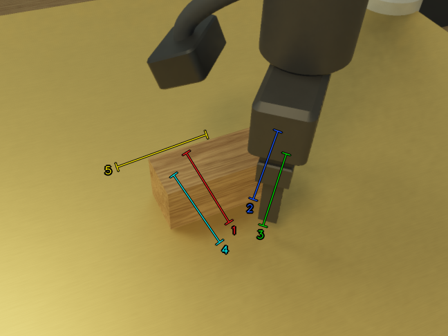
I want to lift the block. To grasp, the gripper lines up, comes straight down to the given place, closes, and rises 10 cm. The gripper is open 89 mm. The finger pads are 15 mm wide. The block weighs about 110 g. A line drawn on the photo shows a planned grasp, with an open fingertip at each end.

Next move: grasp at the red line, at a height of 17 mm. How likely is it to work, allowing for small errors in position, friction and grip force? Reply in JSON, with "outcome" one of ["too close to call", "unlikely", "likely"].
{"outcome": "likely"}
